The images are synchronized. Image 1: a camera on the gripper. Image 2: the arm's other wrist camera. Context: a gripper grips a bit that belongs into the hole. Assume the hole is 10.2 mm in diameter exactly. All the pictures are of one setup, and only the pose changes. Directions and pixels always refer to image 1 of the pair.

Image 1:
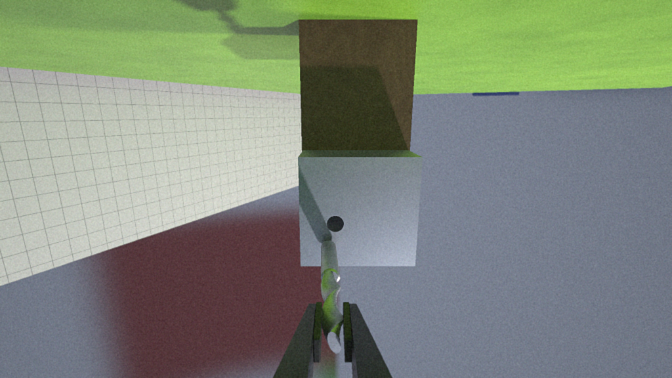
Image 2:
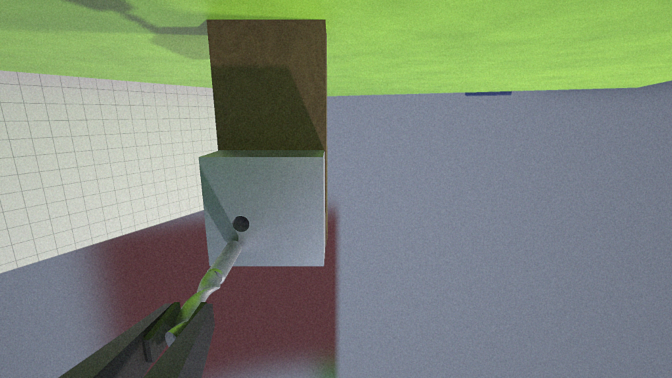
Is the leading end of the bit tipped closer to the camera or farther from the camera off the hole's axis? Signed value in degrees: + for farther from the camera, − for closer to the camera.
0

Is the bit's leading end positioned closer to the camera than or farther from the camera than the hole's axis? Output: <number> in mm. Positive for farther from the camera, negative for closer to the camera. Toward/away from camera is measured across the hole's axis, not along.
14
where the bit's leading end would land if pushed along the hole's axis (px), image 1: (328,245)
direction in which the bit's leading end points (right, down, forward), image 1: [-0.04, -0.25, 0.97]
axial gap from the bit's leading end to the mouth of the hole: 3 mm

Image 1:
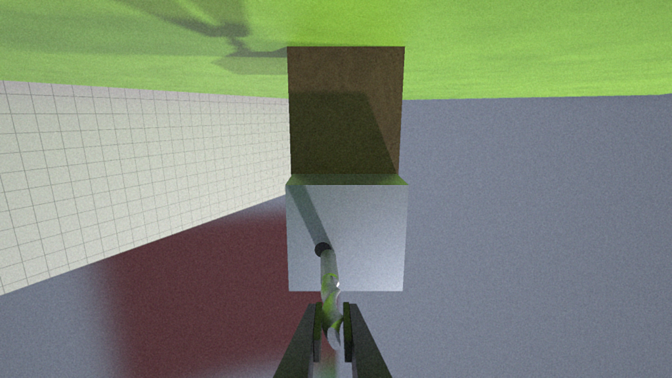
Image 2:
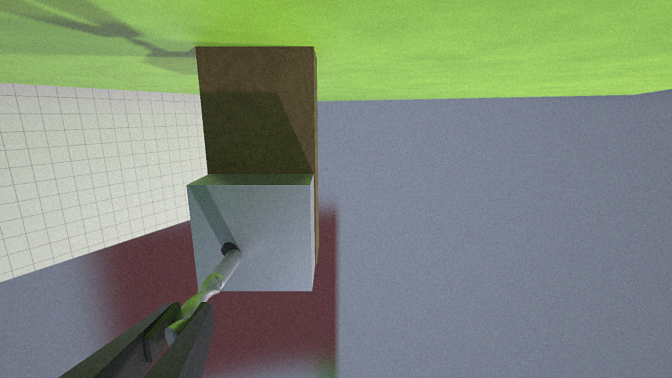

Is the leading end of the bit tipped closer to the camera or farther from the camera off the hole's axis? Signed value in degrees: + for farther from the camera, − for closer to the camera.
5

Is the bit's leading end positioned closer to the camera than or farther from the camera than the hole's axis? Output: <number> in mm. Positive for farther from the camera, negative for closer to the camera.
4
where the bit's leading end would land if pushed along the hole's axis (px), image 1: (328,255)
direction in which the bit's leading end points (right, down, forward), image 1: [-0.04, -0.16, 0.99]
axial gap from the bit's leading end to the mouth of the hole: 1 mm

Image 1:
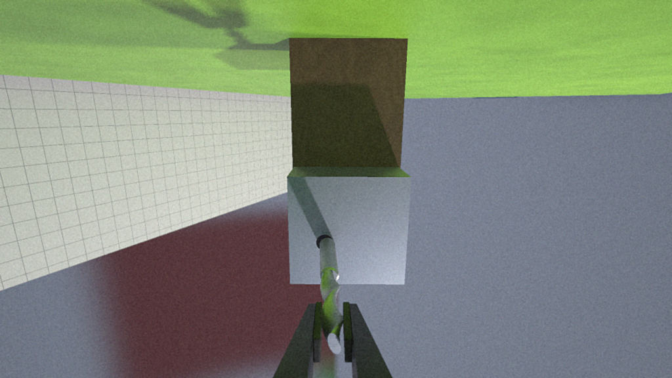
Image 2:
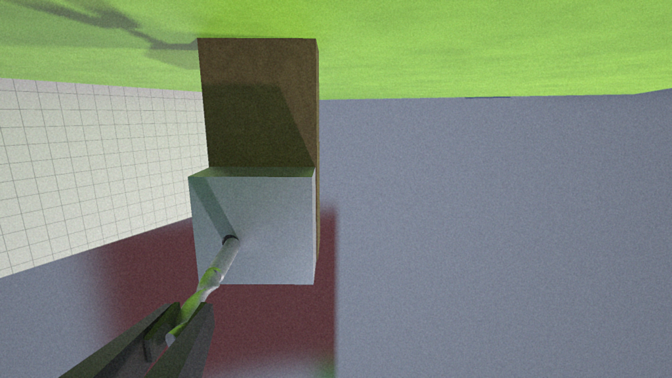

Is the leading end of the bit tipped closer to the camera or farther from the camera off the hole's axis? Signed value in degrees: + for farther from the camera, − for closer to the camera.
-1

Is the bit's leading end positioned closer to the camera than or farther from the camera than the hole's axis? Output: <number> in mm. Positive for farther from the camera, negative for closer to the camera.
1
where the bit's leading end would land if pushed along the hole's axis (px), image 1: (327,244)
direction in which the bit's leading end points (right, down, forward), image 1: [-0.05, -0.27, 0.96]
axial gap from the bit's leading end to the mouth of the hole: 0 mm

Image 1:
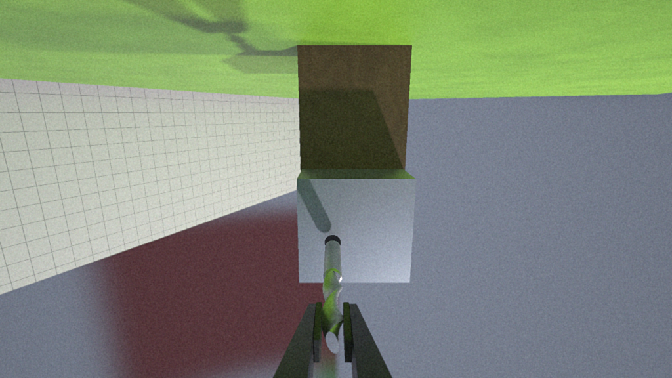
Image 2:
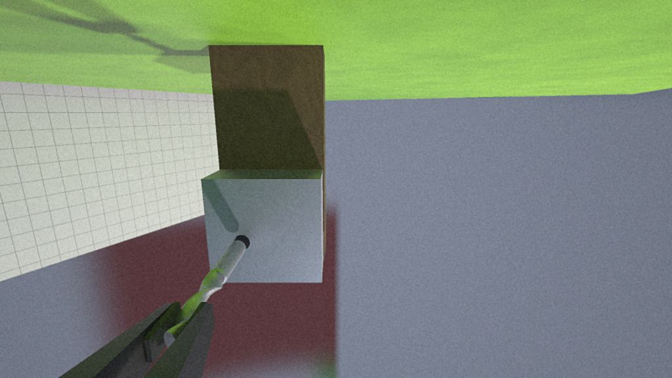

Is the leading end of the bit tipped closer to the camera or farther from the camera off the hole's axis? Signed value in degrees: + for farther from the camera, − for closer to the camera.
0

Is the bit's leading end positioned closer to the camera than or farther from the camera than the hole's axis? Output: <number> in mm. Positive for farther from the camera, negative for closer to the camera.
0
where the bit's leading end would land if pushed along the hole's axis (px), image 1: (332,242)
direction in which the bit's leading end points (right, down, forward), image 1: [0.00, -0.25, 0.97]
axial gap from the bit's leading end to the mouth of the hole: 7 mm

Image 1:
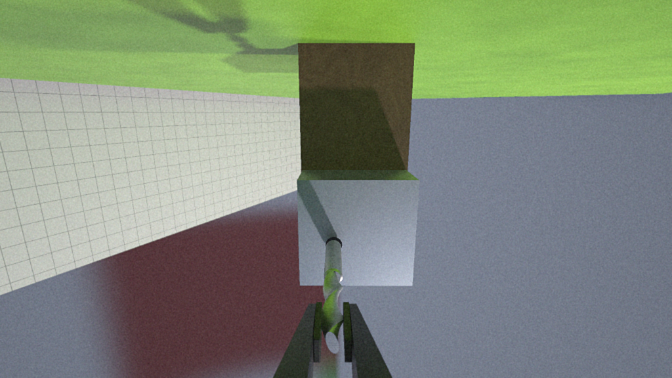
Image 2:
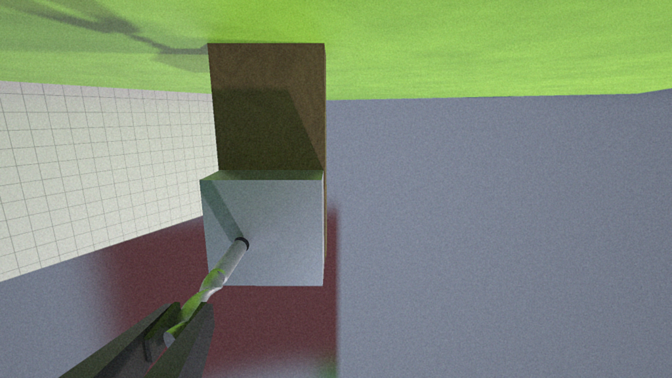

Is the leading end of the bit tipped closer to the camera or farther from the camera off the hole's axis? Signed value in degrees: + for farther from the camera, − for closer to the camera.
0

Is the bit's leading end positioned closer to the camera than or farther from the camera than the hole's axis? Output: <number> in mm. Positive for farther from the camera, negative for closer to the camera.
0
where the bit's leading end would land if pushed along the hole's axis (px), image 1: (333,245)
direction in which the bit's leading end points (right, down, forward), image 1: [0.01, -0.25, 0.97]
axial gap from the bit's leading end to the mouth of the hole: 3 mm

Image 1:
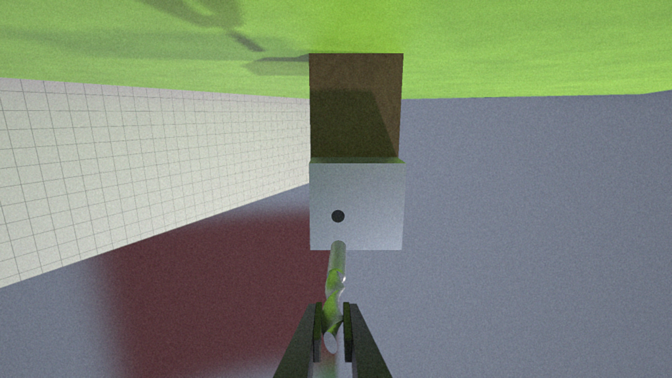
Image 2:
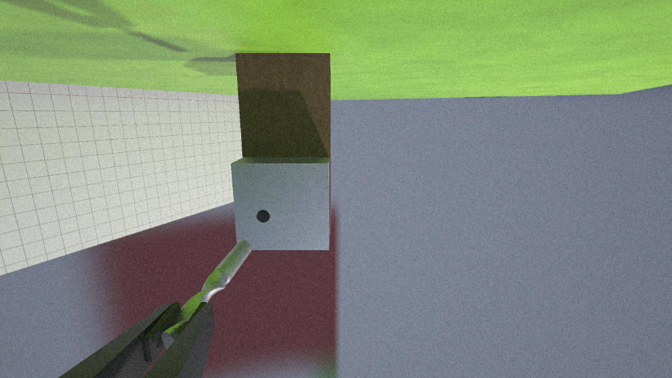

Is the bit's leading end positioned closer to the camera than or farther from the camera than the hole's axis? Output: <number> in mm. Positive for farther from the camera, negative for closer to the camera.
2
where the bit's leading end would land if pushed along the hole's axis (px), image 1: (337,219)
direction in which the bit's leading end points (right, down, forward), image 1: [0.05, -0.25, 0.97]
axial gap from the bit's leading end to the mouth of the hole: 51 mm
